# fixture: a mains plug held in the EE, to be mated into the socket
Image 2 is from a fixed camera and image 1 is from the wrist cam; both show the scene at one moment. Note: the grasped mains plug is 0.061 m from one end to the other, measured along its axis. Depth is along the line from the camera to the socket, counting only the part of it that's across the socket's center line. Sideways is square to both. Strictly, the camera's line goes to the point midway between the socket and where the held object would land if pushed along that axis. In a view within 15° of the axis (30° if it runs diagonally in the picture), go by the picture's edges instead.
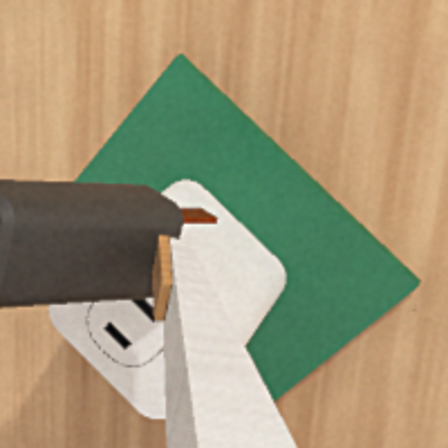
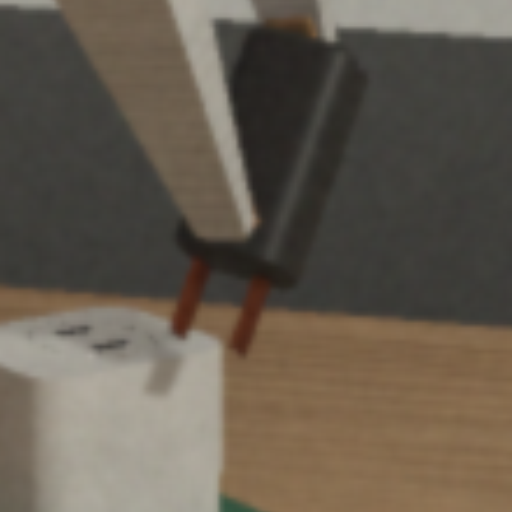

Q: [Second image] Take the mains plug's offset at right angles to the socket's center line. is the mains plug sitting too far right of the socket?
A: yes

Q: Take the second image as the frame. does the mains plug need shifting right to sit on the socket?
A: no

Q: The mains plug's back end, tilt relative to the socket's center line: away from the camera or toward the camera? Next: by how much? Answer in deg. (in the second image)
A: away, 24°

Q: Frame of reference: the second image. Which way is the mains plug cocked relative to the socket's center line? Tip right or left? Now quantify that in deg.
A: left, 19°

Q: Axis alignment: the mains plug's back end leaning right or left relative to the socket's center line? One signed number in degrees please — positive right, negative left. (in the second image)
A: 19

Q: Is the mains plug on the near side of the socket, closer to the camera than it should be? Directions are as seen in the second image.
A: Yes

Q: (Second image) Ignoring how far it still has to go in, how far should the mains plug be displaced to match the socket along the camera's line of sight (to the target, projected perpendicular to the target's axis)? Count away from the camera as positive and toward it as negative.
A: +27.3 mm

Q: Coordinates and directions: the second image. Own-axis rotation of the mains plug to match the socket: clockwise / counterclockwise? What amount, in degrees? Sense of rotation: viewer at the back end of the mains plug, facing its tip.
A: clockwise, 29°
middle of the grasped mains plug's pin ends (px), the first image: [202, 240]
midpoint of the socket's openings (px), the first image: [131, 322]
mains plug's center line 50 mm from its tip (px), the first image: [22, 243]
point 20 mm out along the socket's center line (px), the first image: [98, 355]
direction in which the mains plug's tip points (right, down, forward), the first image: [0.79, -0.01, 0.61]
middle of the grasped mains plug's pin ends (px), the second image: [206, 344]
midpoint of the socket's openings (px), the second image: [91, 338]
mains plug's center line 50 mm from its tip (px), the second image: [292, 101]
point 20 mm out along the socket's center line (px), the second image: [91, 240]
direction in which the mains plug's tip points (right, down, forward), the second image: [-0.32, 0.94, -0.14]
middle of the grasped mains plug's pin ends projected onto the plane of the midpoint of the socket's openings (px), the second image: [206, 377]
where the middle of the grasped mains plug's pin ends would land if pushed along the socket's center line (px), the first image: [211, 231]

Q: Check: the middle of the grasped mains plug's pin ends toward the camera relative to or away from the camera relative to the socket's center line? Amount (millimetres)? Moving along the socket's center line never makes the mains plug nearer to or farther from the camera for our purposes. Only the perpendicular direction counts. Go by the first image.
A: toward, 35.1 mm

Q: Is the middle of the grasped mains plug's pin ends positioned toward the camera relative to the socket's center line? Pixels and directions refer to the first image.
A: yes
